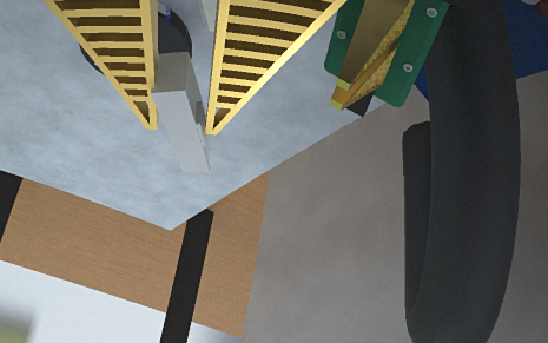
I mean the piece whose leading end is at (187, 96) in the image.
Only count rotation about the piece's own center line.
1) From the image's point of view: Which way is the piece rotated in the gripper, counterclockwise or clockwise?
counterclockwise
